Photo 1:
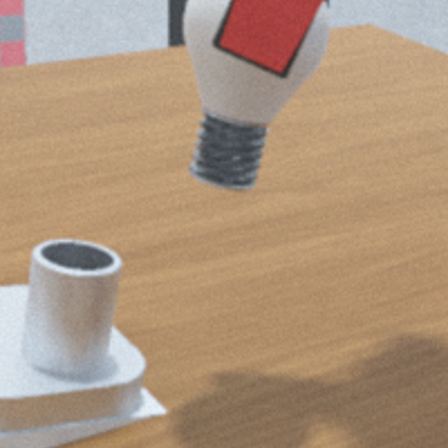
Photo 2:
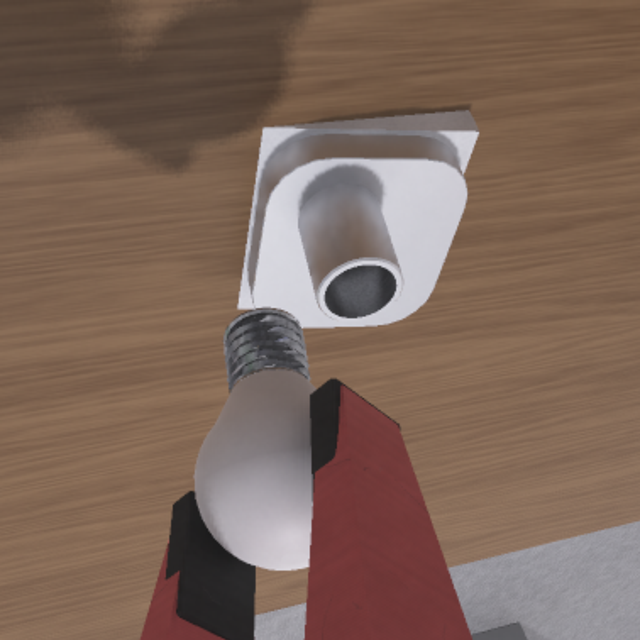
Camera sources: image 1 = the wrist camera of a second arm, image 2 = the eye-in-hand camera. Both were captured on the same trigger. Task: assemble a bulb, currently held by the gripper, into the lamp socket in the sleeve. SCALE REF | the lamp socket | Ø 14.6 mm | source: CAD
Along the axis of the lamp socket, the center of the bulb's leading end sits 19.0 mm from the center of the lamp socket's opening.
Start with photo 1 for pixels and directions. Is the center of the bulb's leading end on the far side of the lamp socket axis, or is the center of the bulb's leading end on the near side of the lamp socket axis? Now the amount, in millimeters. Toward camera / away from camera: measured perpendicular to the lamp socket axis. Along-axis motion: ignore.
4.1 mm to the far side
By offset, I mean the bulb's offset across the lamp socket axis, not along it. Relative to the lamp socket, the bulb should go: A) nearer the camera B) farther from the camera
A
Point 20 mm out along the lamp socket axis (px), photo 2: (382, 370)
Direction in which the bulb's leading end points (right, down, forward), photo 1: [-0.23, 0.92, 0.33]
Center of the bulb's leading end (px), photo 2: (262, 333)
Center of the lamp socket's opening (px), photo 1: (77, 256)
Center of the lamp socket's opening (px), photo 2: (360, 292)
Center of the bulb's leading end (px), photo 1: (221, 180)
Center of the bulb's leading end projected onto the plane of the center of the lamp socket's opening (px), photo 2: (246, 255)
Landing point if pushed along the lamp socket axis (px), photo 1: (205, 268)
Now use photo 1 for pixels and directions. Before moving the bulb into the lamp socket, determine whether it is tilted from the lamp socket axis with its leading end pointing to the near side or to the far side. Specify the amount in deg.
1 deg to the near side
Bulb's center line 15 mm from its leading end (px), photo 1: (238, 107)
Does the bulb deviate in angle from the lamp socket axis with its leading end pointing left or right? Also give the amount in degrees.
3 deg left
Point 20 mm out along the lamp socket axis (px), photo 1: (91, 159)
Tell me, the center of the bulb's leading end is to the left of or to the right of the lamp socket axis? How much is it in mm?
25.5 mm right
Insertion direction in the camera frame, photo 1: [-0.18, 0.92, 0.35]
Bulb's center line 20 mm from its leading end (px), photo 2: (275, 426)
